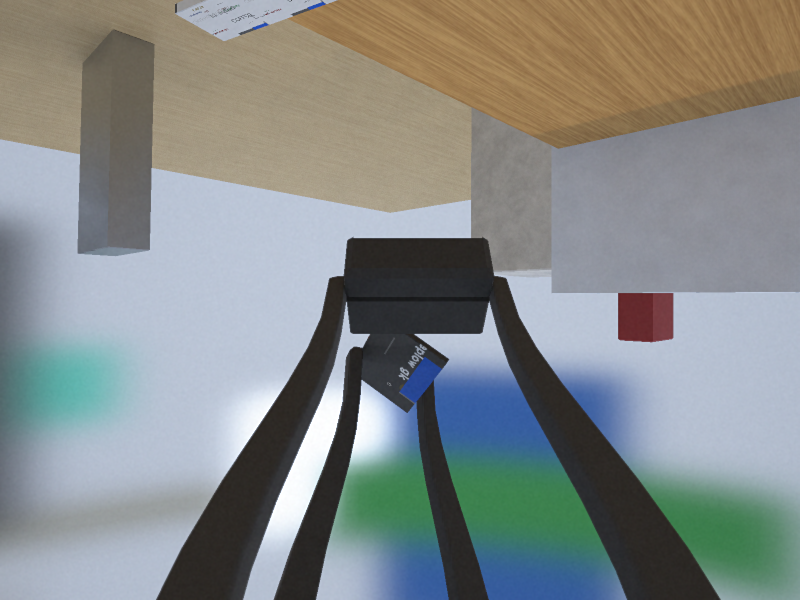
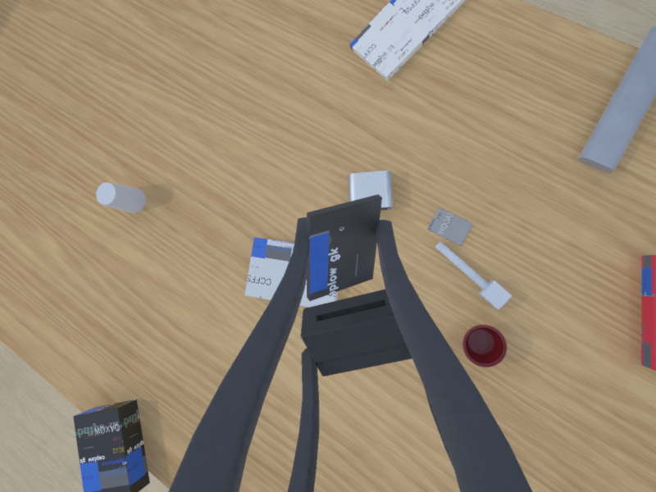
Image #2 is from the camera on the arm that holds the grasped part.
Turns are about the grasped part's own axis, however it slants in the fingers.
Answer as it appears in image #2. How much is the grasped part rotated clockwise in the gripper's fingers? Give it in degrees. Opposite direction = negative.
-30
